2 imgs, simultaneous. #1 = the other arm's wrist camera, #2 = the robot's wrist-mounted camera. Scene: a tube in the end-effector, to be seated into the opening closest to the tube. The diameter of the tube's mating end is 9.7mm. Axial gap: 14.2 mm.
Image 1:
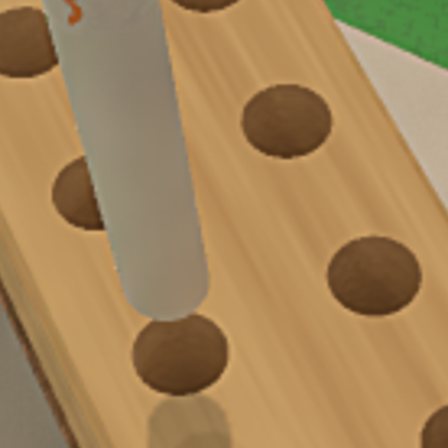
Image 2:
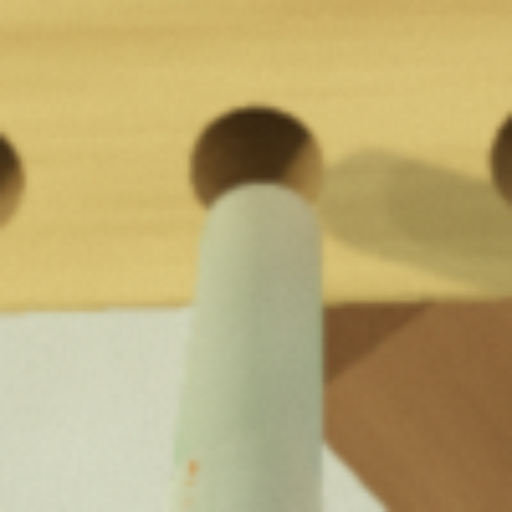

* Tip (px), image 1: (167, 287)
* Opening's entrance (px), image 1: (180, 353)
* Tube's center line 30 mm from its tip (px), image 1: (121, 87)
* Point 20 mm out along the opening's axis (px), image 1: (157, 248)
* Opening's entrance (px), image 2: (256, 169)
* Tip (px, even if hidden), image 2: (262, 235)
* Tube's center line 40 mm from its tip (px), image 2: (246, 495)
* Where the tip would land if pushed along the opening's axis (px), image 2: (266, 169)
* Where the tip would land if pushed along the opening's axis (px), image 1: (183, 358)
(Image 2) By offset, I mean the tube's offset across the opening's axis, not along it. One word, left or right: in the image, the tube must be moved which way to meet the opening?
left
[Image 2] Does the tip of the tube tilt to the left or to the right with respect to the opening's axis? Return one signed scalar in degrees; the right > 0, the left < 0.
0
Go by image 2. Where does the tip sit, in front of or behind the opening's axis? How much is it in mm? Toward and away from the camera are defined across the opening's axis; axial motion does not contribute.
In front, 0.1 mm
